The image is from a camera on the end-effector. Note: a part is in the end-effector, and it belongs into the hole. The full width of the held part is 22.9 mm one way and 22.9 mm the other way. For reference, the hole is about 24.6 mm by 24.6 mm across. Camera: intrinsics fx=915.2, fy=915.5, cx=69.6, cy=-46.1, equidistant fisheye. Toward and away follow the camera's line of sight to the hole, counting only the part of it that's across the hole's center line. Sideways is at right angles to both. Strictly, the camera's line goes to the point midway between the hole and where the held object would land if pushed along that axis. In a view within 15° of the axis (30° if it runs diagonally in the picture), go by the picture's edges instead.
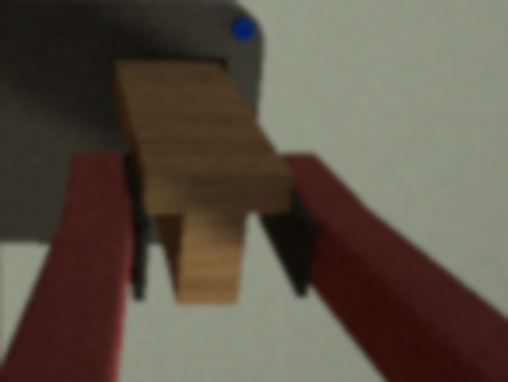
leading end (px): [164, 111]
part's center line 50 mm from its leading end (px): [200, 205]
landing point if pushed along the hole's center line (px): [164, 110]
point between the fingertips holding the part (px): [196, 186]
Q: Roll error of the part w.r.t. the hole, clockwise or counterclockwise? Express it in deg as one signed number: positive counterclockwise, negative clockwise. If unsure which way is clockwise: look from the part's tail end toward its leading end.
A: 0
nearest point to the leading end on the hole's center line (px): [167, 111]
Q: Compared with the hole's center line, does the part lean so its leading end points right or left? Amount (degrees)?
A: 0°
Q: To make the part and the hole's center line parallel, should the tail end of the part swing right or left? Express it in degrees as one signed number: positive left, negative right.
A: 0
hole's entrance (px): [167, 111]
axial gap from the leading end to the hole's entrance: 0.2 mm
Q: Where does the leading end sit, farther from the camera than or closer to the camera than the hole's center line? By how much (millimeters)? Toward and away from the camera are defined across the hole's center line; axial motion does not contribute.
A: closer, 0.4 mm
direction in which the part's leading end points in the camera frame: [-0.02, -0.16, 0.99]
